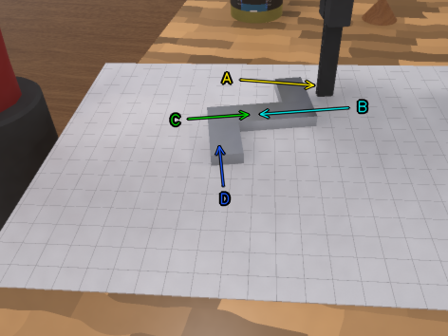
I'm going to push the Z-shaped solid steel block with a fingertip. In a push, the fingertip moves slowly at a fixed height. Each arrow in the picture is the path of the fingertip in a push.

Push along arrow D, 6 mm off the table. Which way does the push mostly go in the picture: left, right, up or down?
up

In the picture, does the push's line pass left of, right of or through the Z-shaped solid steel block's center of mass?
Left of it

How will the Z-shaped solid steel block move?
It slides, and turns clockwise by about 5° (seen from above).
